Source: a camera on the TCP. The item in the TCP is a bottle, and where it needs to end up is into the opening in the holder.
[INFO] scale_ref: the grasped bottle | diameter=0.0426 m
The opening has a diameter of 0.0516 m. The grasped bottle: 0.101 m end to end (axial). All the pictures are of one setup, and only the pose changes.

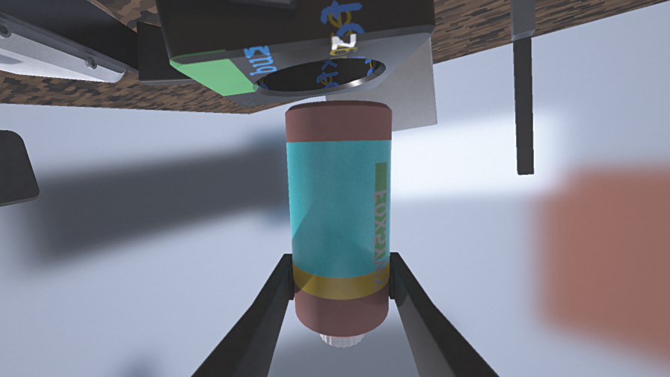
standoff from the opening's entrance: 12.9 mm

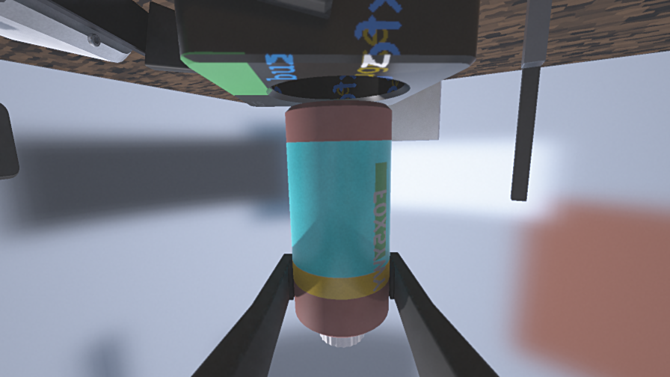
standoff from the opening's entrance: 5.6 mm

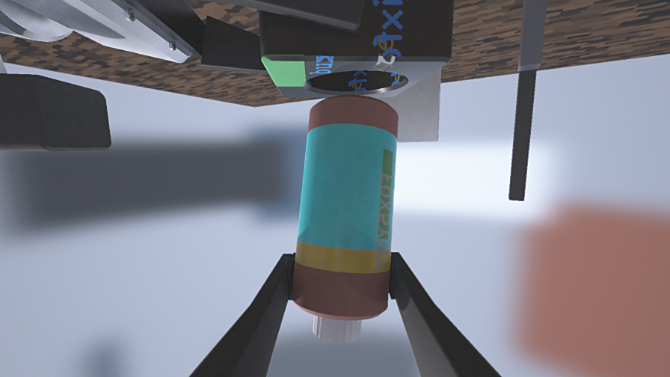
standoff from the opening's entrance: 16.7 mm

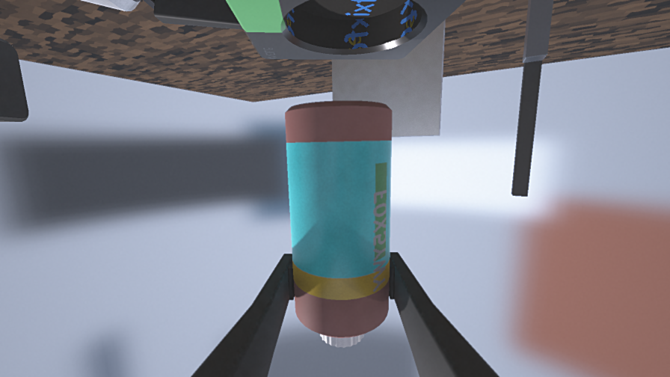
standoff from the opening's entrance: 29.3 mm

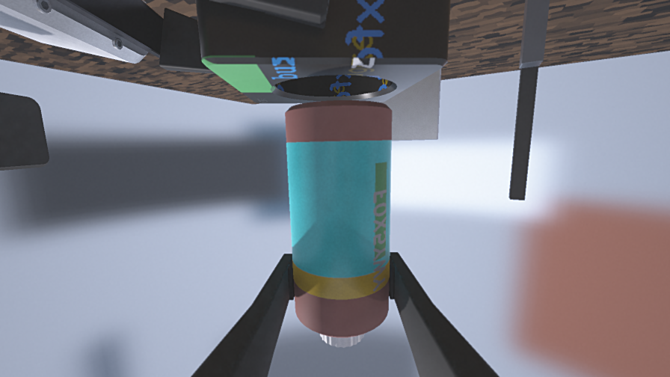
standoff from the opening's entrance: 9.3 mm

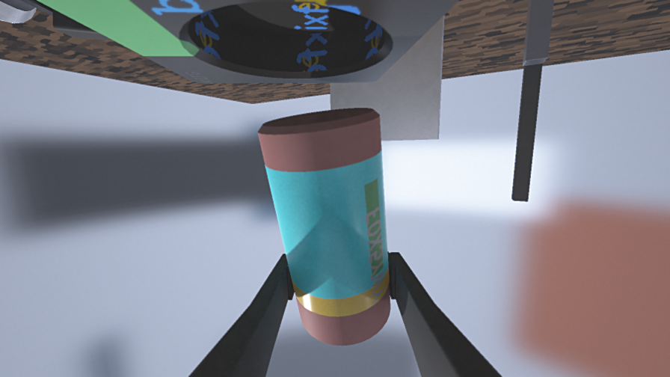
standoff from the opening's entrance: 15.4 mm

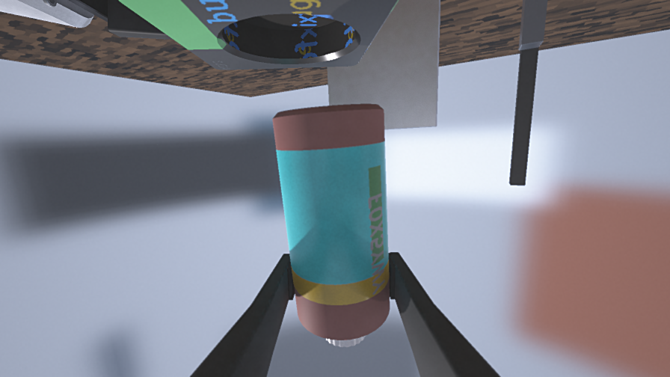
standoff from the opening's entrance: 26.4 mm

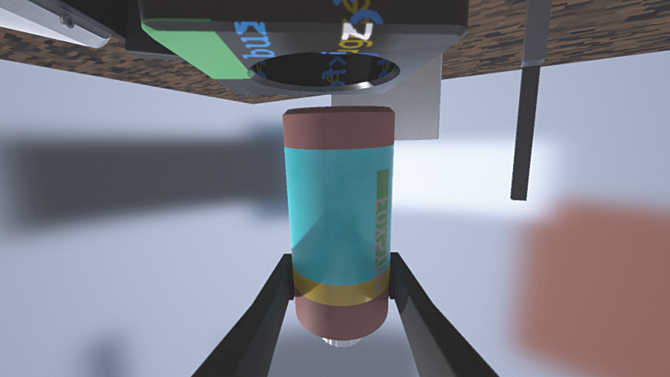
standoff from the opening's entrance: 11.8 mm
